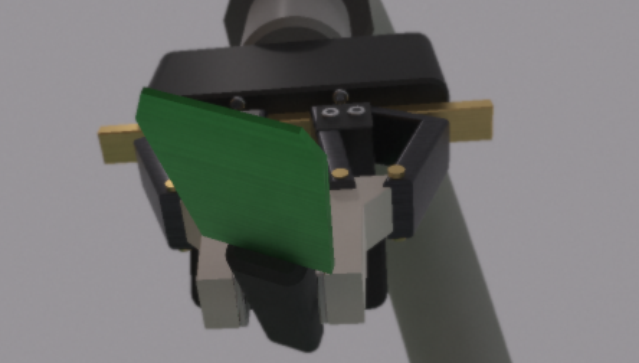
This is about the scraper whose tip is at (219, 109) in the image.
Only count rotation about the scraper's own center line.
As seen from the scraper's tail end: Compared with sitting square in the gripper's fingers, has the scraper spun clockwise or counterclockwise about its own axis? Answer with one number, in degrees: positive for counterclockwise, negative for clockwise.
19.3
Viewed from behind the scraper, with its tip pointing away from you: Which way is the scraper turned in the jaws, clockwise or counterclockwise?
Counterclockwise
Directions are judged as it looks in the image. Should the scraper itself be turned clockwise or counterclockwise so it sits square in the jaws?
Counterclockwise
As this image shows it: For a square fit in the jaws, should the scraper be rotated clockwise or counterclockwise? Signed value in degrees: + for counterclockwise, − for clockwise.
19.3
